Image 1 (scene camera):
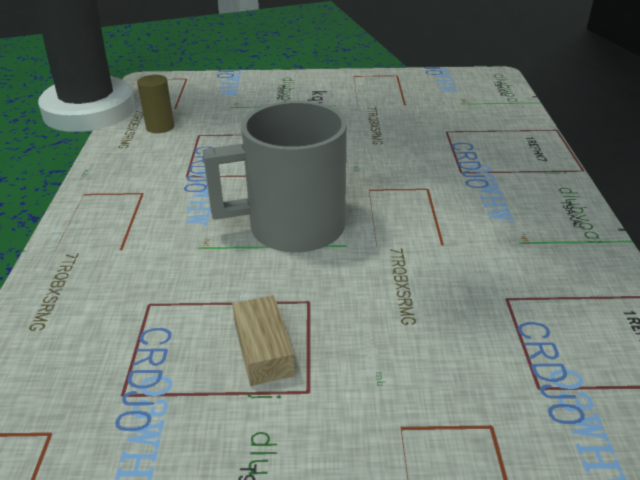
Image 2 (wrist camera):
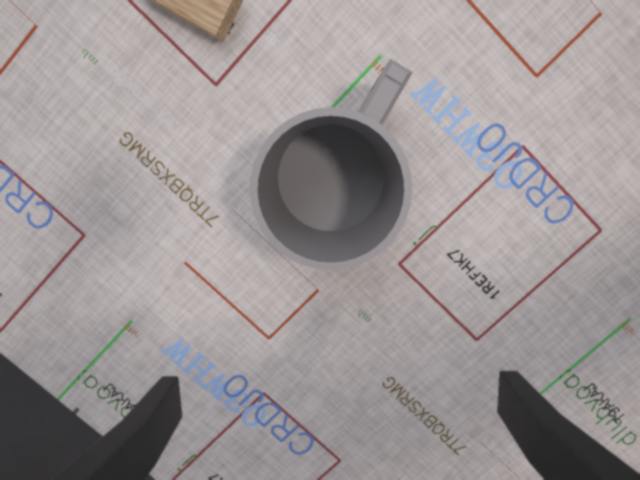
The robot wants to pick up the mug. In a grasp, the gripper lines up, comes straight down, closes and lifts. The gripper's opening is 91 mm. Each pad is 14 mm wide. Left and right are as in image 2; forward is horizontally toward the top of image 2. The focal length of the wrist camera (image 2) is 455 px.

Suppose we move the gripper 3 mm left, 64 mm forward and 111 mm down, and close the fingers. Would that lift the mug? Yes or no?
Yes

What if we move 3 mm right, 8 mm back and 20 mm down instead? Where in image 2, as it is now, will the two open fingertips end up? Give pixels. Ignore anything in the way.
(208, 386) and (482, 382)

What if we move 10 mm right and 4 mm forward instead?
(213, 384) and (534, 378)
